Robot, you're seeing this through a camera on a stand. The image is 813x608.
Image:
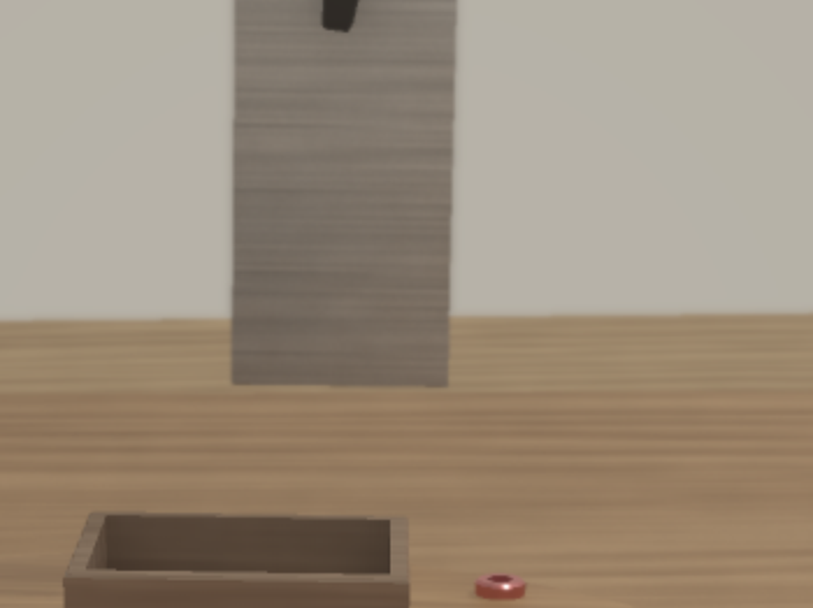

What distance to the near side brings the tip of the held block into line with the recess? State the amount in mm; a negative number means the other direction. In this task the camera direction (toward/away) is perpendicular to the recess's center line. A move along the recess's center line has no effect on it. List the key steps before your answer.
Leading end at (338, 367), recess at (242, 543)
Gap along the axis ≈ 0.6 mm
Pushed straight in, it lands at (338, 371)
Its miss has a component of 170.0 px to the far side
Scale that way ≈ 1.58 px/mm
Offset = 170.0 / 1.58 = 107.6 mm
Answer: 107.6

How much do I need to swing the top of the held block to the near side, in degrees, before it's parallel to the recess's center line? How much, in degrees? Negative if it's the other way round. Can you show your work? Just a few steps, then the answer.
If it were straight, the held block would be seen about 79° from end-on
It's seen about 77° from end-on
Its top leans 79 - 77 = 2° to the near side, so its leading end points to the far side
Answer: -2

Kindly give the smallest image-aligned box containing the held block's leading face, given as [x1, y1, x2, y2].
[231, 349, 448, 387]

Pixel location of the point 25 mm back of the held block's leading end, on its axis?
(341, 205)

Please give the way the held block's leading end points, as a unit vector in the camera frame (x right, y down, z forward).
[-0.02, 0.97, 0.24]

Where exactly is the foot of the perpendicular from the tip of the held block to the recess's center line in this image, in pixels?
(242, 538)

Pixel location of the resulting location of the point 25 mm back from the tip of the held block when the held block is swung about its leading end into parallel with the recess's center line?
(340, 204)
